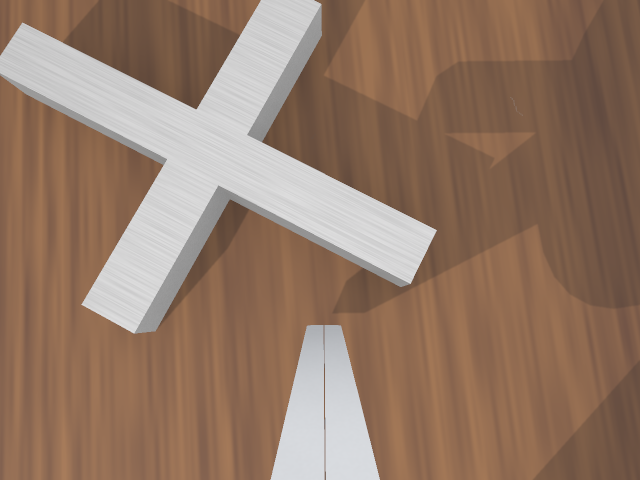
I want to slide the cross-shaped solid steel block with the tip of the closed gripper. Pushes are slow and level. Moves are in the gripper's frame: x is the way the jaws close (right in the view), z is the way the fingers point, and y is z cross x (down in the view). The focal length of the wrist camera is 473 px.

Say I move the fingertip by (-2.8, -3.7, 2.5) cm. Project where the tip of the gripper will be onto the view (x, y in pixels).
(217, 163)

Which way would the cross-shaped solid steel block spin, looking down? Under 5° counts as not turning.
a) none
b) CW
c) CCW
a
